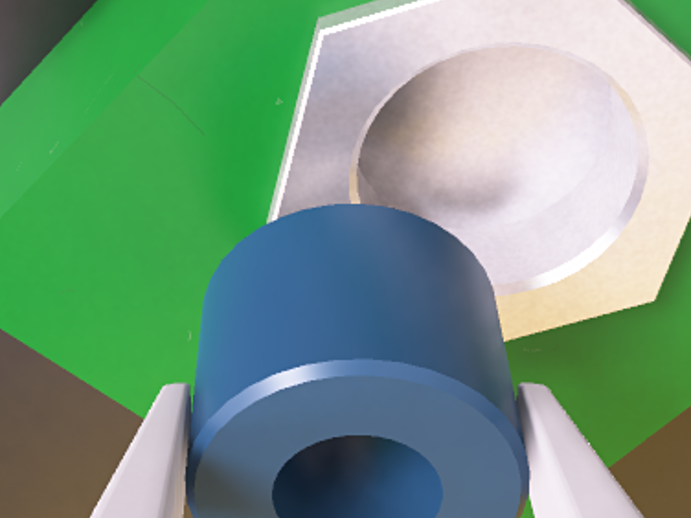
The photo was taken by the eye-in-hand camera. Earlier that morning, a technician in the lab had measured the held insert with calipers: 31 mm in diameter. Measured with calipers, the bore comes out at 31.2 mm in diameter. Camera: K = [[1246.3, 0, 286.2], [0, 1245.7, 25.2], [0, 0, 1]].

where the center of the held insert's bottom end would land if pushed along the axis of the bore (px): (341, 256)
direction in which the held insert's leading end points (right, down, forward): [0.01, -0.48, 0.88]
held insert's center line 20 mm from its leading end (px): (356, 474)

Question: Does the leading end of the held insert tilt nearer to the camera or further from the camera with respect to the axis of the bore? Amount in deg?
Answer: nearer, 2 degrees

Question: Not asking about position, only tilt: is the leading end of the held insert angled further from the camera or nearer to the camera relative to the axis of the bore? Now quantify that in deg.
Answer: nearer, 2 degrees
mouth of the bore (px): (498, 176)
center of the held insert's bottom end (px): (349, 322)

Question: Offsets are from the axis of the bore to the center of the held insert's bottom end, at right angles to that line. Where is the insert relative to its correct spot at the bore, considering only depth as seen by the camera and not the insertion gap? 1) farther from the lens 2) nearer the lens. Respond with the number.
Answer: 1

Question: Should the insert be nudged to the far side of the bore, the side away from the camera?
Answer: No
